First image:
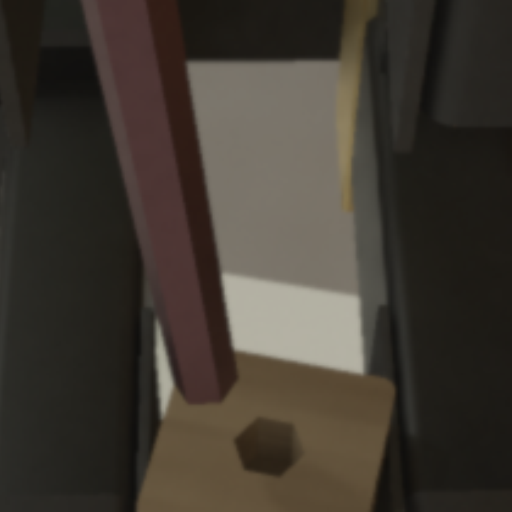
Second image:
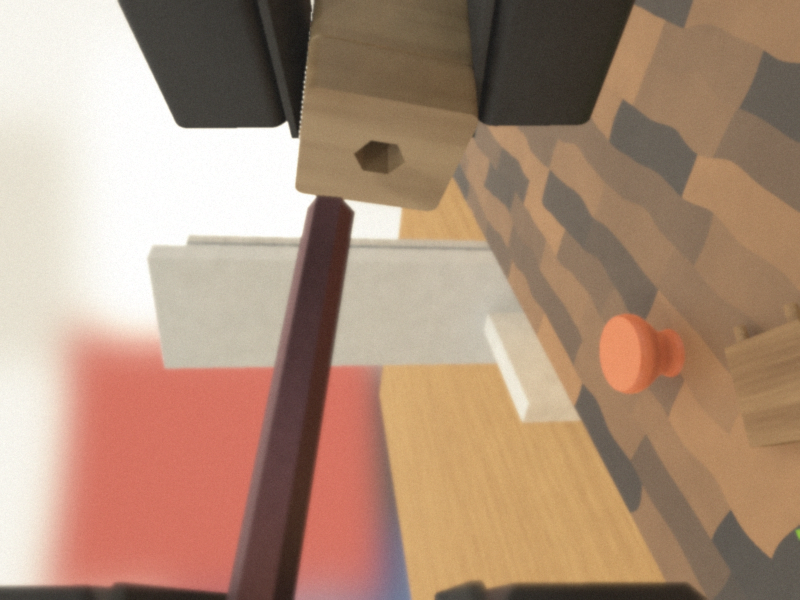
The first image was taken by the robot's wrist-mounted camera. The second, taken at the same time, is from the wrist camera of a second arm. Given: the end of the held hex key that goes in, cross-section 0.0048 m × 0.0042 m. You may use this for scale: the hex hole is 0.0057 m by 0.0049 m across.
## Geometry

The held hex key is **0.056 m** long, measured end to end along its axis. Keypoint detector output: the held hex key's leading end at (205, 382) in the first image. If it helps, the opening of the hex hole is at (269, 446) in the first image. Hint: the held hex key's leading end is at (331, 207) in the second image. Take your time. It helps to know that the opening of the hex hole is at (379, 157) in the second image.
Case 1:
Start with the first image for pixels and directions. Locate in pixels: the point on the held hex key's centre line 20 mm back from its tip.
(167, 193)
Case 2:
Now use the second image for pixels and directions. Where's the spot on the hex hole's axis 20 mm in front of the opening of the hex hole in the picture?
(376, 327)
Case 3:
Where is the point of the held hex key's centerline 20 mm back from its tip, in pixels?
(296, 399)
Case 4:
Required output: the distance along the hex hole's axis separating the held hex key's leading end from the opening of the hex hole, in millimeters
7.3
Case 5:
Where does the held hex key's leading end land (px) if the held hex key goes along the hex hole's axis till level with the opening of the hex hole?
(335, 150)
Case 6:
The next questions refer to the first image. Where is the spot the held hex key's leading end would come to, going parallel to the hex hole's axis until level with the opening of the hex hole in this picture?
(208, 434)
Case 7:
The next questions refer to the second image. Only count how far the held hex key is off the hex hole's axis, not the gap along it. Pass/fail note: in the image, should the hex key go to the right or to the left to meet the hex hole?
To the right
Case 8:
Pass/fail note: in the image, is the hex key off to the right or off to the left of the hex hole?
Off to the left
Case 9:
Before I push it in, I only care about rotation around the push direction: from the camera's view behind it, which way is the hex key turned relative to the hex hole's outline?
Counterclockwise
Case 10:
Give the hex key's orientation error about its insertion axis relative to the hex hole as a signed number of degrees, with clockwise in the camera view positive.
-12°
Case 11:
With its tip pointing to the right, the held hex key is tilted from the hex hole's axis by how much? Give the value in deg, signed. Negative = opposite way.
+5
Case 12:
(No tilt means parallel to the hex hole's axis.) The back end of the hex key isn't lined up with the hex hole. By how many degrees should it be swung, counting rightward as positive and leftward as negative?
+5°
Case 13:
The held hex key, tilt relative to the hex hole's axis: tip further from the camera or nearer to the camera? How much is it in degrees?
1 deg further
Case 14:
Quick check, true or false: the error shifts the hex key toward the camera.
True
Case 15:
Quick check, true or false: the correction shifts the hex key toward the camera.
False
